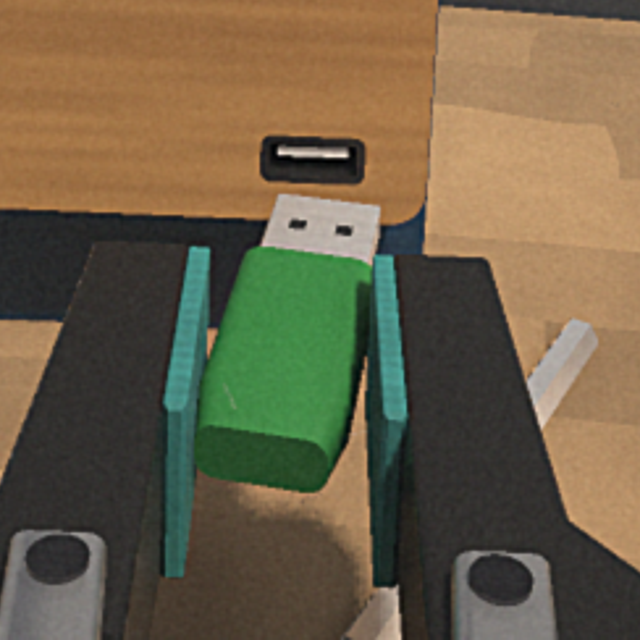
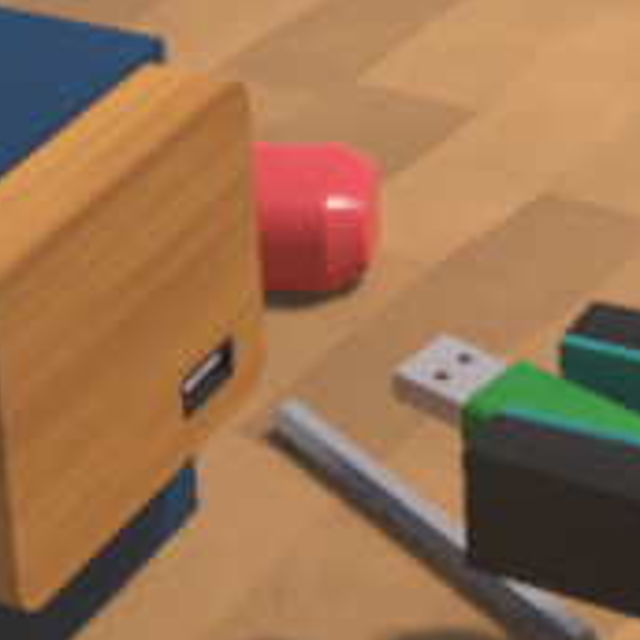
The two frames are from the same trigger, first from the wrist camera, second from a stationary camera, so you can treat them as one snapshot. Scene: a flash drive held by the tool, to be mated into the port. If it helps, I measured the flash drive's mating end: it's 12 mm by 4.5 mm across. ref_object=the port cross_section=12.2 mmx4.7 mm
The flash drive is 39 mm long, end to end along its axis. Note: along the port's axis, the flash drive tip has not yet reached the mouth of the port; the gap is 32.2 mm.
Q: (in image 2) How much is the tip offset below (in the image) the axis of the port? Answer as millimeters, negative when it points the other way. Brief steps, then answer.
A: Tip at [417, 364], port at [208, 377]
Gap along the axis ≈ 32.2 mm
Pushed straight in, it lands at [210, 315]
Its miss has a component of 60.4 px up in the image
Scale that way ≈ 7.29 px/mm
Offset = 60.4 / 7.29 = 8.3 mm
=> -8.3

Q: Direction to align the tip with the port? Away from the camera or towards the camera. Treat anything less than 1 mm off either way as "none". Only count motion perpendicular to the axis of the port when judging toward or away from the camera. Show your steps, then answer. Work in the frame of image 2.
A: Image 2: tip at [417, 364], port at [208, 377]
Image 1: tip at [328, 214], port at [312, 160]
Let g be the gap along the axis, d the offset away from image 2's camera, and s the offset downward in image 2
s ≈ -8.3 mm
In image 2 it looks 27.0 mm out along the axis: 0.89 g + 0.45 d = 27.0
In image 1 it looks 1.9 mm across the axis (right is positive): 0.81 d - 0.59 s = 1.9
Solving: g = 32.2 mm, d = -3.7 mm
=> away

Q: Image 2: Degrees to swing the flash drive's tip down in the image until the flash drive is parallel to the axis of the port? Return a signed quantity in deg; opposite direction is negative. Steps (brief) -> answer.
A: Tip at [417, 364]
10 mm back along its center line: [478, 394]
If it were straight, that would be at [484, 380]
The difference has a component of 14.9 px down in the image
At about 7.61 px/mm, that's 14.9 / 7.61 = 2.0 mm
Its back end leans asin(2.0 / 10) = 12° that way, so its tip points up in the image
=> 12

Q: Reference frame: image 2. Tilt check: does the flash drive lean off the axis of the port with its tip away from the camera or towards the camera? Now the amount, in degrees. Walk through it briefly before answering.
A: If it were straight, the flash drive would be seen about 66° from end-on
It's seen about 63° from end-on
Its back end leans 66 - 63 = 3° towards the camera, so its tip points away from the camera
=> away, 3°
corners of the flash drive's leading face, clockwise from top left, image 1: [278, 191], [380, 205], [378, 237], [277, 224]
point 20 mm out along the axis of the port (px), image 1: [311, 231]
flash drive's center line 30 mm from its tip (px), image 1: [278, 393]
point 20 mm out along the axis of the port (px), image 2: [334, 408]
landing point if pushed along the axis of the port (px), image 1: [327, 101]

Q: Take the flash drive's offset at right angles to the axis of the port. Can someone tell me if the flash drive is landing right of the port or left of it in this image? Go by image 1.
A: It's landing right of it.

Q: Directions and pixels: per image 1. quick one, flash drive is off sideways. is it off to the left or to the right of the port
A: to the right
